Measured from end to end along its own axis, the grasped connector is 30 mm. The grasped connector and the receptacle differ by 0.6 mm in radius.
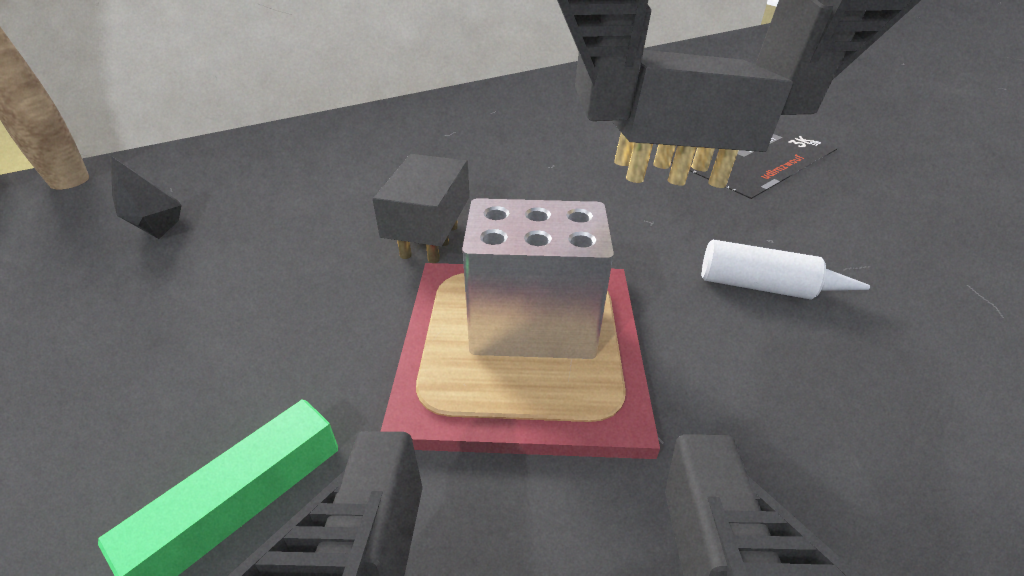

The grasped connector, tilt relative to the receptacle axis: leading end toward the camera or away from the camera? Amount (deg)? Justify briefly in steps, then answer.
Leading end at (668, 173)
20 mm back along its center line: (689, 101)
If it were straight, that would be at (684, 104)
The difference has a component of 3.7 px away from the camera
At about 1.42 px/mm, that's 3.7 / 1.42 = 2.6 mm
Its rear end leans asin(2.6 / 20) = 7° that way, so its leading end points toward the camera
So: Toward, 7°
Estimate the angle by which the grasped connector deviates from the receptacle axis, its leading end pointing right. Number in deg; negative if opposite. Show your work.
Leading end at (668, 173)
20 mm back along its center line: (689, 101)
If it were straight, that would be at (684, 104)
The difference has a component of 5.7 px right
At about 3.95 px/mm, that's 5.7 / 3.95 = 1.4 mm
Its rear end leans asin(1.4 / 20) = 4° that way, so its leading end points left
So: -4
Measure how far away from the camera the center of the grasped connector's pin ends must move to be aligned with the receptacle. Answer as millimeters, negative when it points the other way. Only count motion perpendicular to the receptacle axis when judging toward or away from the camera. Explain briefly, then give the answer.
Leading end at (668, 173), receptacle at (537, 225)
Gap along the axis ≈ 10.5 mm
Pushed straight in, it lands at (661, 205)
Its miss has a component of 34.6 px away from the camera
Scale that way ≈ 1.85 px/mm
Offset = 34.6 / 1.85 = 18.7 mm
So: -18.7
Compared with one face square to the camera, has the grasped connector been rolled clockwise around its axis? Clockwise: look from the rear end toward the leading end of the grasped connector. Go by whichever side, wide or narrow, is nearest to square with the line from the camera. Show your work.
Across its leading end, its midline runs from (622, 170) to (713, 176)
Square to the camera, that would run from (621, 163) to (717, 184)
So it's rolled about 26° counterclockwise
So: No
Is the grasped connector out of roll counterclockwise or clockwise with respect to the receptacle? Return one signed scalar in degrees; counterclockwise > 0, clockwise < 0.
+8
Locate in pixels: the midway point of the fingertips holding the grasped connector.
(692, 99)
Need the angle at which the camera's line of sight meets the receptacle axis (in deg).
56°
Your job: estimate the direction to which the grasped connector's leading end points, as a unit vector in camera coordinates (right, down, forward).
[-0.11, 0.83, 0.55]
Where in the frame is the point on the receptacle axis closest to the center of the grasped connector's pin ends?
(539, 192)
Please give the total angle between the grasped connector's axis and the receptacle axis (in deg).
9°
